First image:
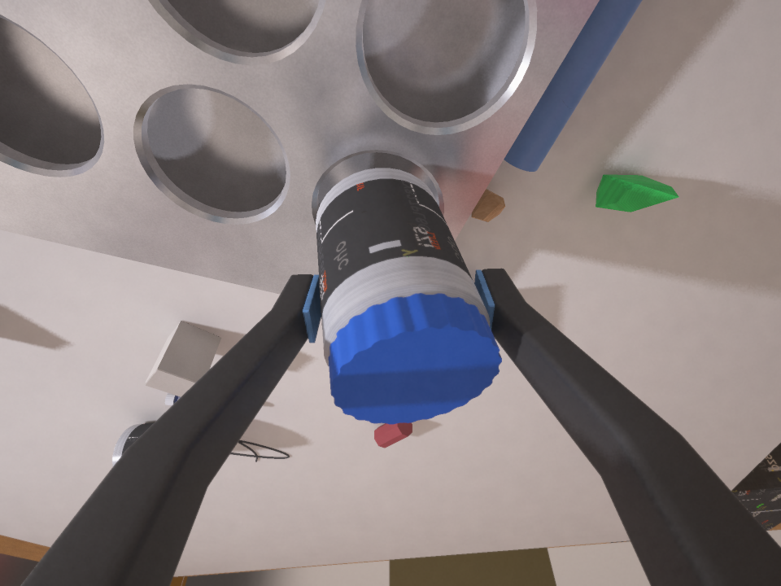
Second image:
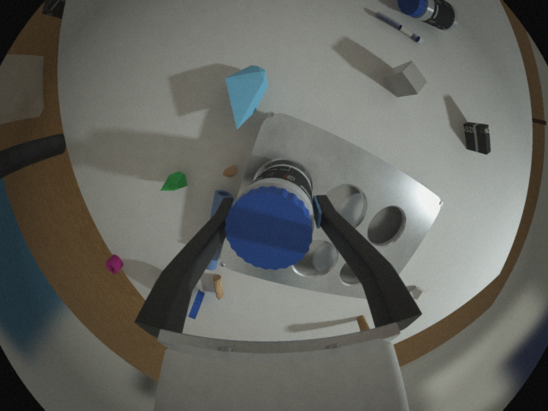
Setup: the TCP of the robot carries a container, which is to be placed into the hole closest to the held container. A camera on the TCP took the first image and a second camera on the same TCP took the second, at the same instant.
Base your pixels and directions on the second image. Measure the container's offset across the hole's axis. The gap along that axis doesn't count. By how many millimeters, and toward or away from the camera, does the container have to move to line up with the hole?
1.0 mm toward the camera.

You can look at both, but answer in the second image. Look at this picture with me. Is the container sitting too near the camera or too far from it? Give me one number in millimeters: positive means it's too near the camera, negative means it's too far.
-1.0 mm

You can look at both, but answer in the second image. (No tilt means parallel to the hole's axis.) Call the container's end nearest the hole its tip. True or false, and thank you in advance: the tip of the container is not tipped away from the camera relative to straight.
False

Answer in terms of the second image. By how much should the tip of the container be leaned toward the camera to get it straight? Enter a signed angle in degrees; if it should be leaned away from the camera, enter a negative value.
2°

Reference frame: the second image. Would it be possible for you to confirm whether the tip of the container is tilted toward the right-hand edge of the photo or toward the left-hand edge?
It is tilted toward the right-hand edge.

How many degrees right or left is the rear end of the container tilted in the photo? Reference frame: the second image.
9° left.

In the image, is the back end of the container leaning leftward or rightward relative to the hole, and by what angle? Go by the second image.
Leftward, 9°
